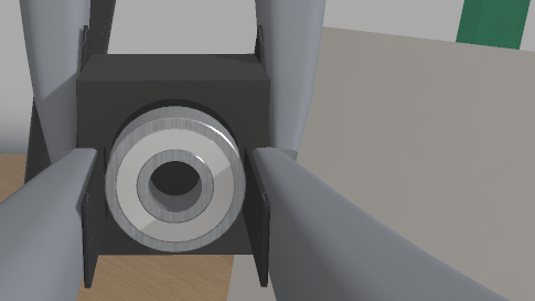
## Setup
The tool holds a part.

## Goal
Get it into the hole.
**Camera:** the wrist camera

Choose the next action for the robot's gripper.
It's lined up and straight, so slide it straight in.

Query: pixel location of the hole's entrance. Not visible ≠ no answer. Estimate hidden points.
[174, 163]

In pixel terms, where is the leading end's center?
[175, 171]

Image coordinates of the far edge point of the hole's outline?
[175, 225]

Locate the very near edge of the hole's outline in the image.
[174, 98]

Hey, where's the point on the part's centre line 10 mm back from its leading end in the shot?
[175, 185]

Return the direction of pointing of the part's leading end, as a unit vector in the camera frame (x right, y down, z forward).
[-0.01, -0.31, 0.95]

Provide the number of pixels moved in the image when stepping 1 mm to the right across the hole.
4.3

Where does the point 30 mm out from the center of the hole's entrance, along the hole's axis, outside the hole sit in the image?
[175, 205]

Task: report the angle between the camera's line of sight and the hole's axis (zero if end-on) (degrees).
16

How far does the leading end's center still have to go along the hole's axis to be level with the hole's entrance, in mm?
6.5 mm

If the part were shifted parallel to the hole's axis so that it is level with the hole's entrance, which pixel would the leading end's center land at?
[174, 163]
